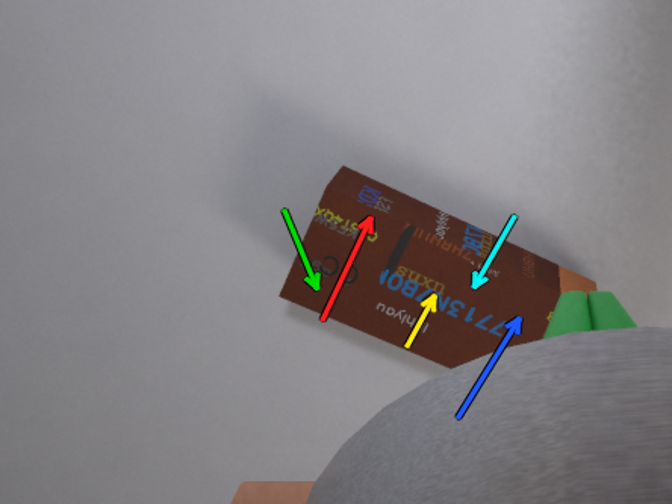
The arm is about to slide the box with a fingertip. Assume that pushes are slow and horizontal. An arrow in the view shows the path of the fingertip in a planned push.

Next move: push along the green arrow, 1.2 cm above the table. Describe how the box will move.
It slides, and turns counterclockwise by about 20° (seen from above).

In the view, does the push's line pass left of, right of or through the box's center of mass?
Left of it

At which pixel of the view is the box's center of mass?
(442, 289)

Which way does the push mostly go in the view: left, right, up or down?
down

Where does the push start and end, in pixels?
From (284, 210) to (316, 287)
